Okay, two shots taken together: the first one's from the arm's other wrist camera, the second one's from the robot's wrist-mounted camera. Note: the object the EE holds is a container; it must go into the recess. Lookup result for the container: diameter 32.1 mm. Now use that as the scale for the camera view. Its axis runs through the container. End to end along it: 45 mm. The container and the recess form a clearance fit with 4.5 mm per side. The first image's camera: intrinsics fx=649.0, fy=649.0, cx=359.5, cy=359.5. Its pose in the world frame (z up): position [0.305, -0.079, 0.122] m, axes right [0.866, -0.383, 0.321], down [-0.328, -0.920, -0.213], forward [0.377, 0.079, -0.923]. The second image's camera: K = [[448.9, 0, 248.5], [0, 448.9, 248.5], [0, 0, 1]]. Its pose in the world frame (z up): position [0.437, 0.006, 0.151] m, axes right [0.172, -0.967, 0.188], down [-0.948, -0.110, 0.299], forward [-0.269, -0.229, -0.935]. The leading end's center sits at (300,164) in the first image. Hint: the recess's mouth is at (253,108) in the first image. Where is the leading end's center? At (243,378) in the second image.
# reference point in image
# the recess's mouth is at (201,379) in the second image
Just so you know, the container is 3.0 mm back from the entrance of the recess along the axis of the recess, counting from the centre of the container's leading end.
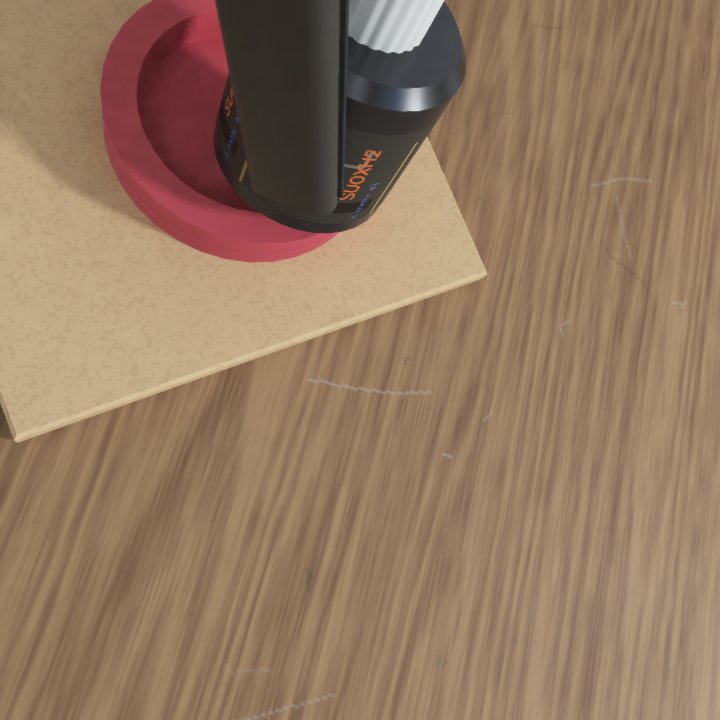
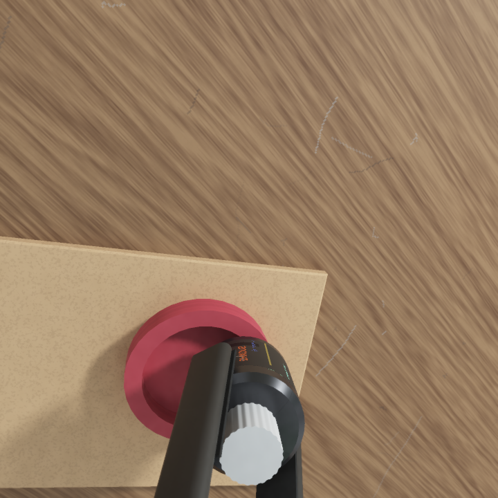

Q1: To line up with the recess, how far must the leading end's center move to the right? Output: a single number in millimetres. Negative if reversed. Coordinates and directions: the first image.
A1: -11
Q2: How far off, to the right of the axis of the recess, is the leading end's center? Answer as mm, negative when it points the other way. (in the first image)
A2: 11
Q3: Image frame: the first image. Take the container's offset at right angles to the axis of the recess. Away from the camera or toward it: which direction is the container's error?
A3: Toward the camera.
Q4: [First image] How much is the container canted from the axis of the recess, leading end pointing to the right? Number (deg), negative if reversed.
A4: -0.3
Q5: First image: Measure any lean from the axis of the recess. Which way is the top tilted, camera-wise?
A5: Away from the camera.
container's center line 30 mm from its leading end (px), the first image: (363,26)
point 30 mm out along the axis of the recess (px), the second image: (211,438)
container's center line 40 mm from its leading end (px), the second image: (250,444)
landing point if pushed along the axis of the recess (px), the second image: (241,373)
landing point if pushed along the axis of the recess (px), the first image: (296,172)
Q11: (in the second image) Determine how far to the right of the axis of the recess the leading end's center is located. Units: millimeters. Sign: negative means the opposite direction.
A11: 14
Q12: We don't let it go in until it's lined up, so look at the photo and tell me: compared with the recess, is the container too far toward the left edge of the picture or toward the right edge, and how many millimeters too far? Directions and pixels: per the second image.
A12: Toward the right edge, 14 mm
